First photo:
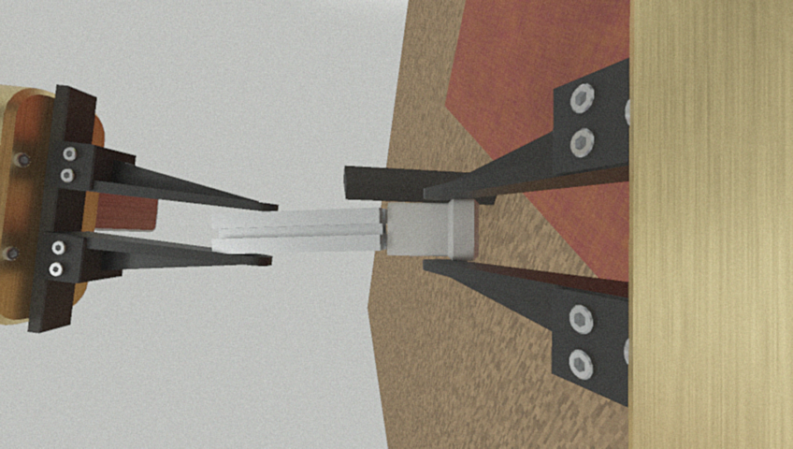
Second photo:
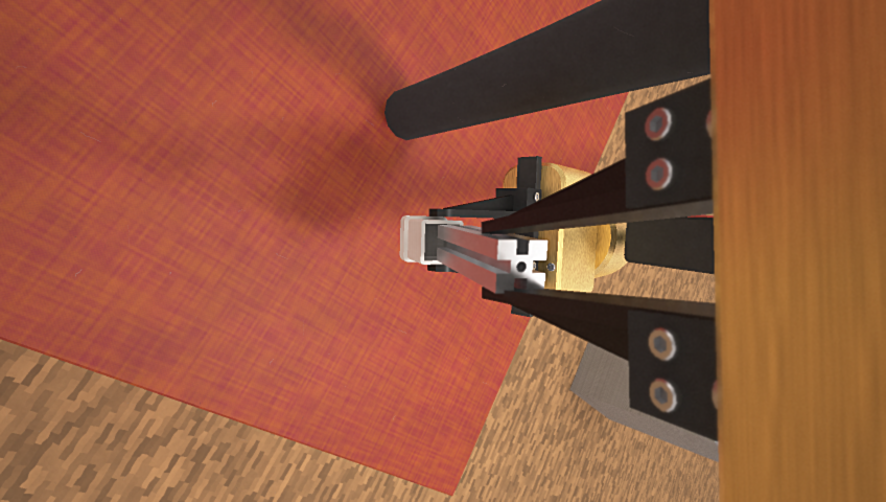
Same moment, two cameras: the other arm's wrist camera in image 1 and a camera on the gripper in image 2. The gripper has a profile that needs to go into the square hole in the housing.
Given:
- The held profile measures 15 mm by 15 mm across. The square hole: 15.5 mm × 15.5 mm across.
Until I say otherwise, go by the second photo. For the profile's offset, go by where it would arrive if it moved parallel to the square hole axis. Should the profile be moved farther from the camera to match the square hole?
No
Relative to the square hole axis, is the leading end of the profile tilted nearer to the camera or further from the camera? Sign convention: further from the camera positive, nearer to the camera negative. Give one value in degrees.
4
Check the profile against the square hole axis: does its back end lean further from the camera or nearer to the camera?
nearer
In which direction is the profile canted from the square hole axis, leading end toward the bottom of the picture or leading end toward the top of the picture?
up
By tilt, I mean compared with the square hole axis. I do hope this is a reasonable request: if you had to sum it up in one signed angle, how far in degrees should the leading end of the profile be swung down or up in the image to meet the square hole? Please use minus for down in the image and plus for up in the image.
-3°
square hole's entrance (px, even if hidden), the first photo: (391,228)
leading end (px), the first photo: (384,228)
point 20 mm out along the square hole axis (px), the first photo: (339,228)
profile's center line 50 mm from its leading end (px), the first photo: (258,232)
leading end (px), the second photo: (454,242)
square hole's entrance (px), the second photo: (442,242)
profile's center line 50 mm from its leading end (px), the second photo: (500,259)
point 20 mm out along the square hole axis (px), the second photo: (459,245)
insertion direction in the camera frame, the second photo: [-0.34, -0.08, 0.94]
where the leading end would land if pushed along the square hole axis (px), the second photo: (452,242)
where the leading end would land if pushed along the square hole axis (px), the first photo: (389,229)
